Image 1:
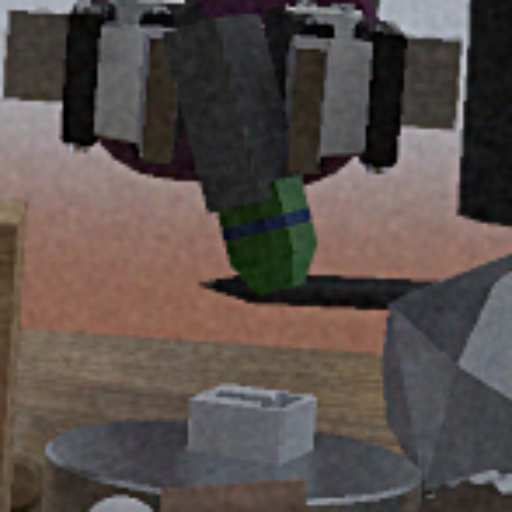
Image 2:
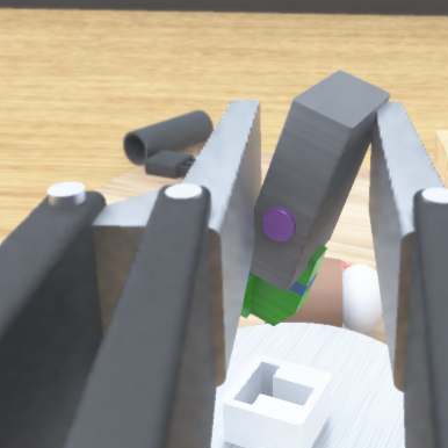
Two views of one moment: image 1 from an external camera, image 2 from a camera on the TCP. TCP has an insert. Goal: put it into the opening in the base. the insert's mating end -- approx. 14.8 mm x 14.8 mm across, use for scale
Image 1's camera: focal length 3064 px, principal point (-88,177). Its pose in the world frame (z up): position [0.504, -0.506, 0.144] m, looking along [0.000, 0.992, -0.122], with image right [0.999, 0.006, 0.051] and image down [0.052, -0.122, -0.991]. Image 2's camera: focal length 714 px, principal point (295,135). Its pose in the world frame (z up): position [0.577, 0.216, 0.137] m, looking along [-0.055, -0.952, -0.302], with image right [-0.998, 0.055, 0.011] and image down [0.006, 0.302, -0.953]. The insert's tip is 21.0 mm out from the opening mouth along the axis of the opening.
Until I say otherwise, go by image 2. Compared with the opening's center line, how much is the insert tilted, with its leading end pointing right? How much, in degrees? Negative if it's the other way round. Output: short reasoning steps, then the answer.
Leading end at (260,313)
50 mm back along its center line: (339,111)
If it were straight, that would be at (259,88)
The difference has a component of 78.1 px right
At about 5.23 px/mm, that's 78.1 / 5.23 = 14.9 mm
Its top leans asin(14.9 / 50) = 17° that way, so its leading end points left
Final answer: -17
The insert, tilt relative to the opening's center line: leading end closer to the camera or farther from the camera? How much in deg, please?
farther, 9°
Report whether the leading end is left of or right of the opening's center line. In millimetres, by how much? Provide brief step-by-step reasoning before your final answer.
Leading end at (260,313), opening at (278,387)
Gap along the axis ≈ 21.0 mm
Pushed straight in, it lands at (261,395)
Its miss has a component of 16.9 px left
Scale that way ≈ 4.41 px/mm
Offset = 16.9 / 4.41 = 3.8 mm
Final answer: left, 3.8 mm
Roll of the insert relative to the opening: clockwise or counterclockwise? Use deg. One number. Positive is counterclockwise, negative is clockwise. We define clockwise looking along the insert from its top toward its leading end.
1
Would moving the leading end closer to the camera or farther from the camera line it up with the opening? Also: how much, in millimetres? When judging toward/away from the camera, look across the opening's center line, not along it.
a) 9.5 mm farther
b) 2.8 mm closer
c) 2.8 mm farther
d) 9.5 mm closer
c
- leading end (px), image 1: (279,289)
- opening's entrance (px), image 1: (253,397)
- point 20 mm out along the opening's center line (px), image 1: (260,295)
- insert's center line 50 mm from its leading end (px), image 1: (215,39)
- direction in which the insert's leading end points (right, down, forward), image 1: [0.25, 0.97, -0.03]
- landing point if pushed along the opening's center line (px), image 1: (272,396)
